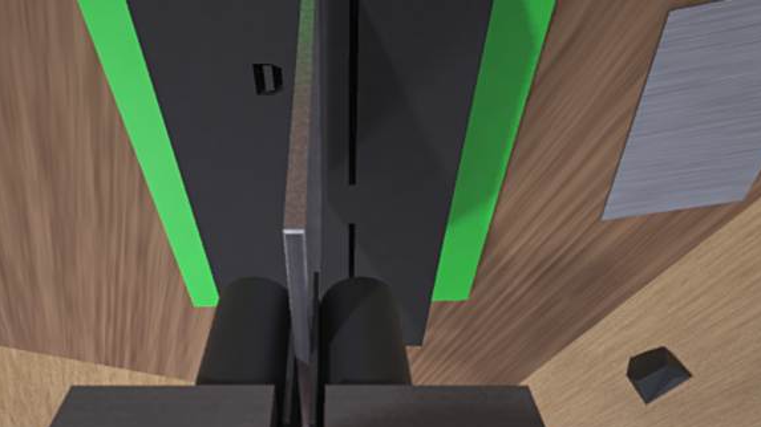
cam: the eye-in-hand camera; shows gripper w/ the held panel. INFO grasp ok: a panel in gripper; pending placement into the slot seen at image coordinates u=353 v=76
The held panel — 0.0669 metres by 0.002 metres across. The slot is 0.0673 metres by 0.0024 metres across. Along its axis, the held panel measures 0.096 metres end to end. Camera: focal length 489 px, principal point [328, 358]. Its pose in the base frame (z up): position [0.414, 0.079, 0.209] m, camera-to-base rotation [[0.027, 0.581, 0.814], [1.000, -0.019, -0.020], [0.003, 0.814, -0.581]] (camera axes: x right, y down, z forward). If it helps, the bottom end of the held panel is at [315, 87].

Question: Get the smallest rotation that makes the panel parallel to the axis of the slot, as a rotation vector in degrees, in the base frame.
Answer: [0, 0, 0]
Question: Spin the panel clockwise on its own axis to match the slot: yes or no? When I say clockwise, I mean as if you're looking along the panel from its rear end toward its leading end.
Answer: No
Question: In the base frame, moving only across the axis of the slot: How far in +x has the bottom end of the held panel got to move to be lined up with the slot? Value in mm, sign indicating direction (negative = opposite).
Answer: 0.6
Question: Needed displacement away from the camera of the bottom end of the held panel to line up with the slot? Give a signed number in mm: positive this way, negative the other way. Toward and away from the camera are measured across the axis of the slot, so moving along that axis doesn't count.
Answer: 0.7
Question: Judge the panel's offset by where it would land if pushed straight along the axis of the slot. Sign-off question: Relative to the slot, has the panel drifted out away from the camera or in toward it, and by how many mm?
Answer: In toward the camera, 0.7 mm
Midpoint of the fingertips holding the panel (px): [309, 322]
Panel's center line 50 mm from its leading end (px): [312, 209]
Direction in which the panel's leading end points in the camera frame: [0.00, -0.82, 0.58]
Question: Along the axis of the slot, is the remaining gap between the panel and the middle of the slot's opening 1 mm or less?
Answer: No
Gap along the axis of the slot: 6.3 mm
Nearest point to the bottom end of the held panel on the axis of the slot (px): [354, 88]
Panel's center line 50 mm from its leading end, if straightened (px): [313, 208]
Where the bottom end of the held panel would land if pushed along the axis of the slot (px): [316, 75]
